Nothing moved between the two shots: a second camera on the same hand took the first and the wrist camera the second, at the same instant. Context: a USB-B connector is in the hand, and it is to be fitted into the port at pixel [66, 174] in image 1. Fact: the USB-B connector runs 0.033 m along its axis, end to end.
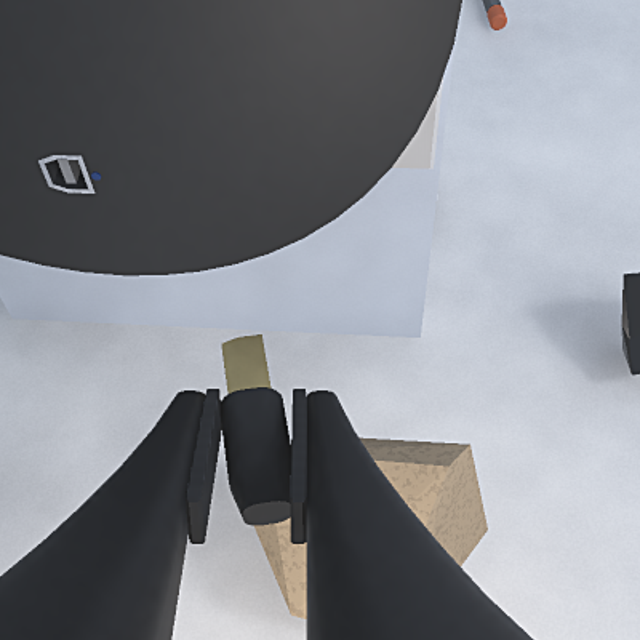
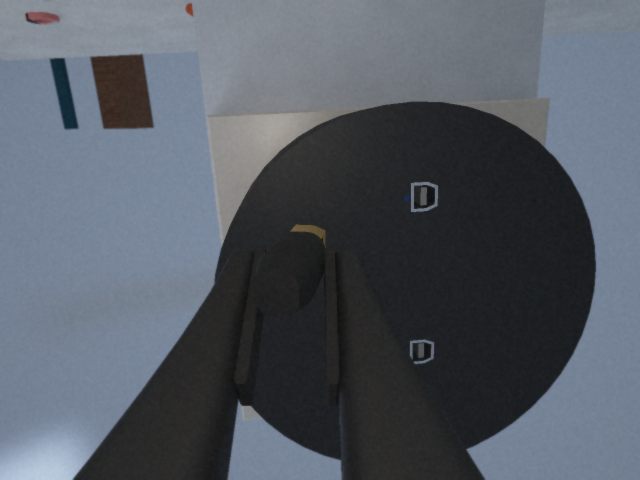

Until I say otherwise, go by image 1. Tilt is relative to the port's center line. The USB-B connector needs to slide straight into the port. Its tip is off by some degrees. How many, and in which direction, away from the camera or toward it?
6 degrees, away from the camera.
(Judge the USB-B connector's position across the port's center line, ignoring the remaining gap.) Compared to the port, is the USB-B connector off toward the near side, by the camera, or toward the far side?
Toward the near side, 16.7 mm.
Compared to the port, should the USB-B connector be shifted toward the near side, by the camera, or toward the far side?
Toward the far side, 16.7 mm.
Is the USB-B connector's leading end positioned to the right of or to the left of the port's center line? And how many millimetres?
Right, 40.3 mm
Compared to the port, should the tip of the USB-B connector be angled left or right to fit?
Right.
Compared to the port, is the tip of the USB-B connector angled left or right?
Left.
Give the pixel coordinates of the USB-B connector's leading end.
(242, 349)
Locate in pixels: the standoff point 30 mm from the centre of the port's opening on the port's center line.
(28, 285)
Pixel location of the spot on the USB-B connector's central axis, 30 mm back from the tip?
(265, 499)
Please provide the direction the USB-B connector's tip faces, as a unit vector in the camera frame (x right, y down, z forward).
[-0.16, -0.84, 0.52]
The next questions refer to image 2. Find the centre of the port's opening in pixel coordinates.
(424, 196)
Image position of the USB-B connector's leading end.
(311, 240)
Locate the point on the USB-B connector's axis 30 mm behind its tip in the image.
(280, 288)
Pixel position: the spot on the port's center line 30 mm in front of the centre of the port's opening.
(460, 213)
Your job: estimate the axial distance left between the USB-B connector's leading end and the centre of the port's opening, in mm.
43.2 mm
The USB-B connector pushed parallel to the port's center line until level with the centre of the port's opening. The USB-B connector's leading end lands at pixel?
(301, 207)
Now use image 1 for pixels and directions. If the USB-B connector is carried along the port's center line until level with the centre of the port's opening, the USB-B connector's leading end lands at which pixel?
(270, 176)
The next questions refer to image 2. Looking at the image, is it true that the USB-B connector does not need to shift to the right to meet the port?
No
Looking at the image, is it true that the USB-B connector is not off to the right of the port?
Yes
